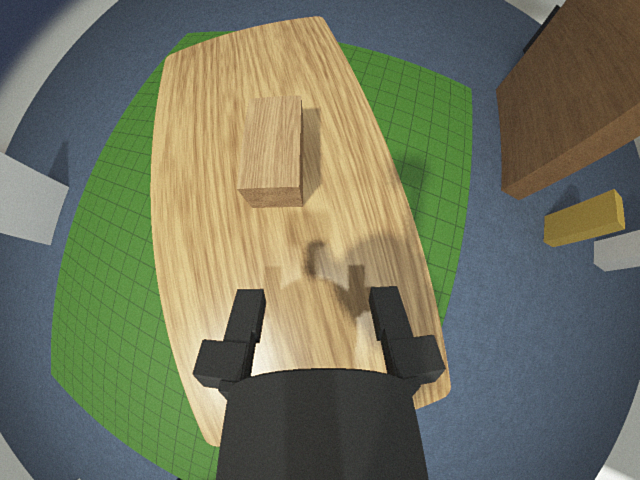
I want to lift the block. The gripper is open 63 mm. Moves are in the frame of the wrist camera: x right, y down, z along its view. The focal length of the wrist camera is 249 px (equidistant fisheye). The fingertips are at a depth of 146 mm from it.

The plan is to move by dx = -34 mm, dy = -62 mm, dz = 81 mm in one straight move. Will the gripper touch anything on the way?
No
